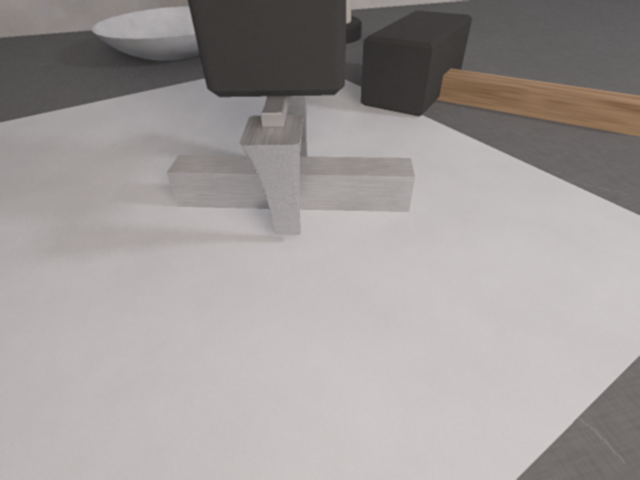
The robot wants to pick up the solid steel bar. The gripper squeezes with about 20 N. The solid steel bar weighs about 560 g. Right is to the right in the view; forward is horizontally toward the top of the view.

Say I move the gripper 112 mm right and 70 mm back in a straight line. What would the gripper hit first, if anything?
The solid steel bar
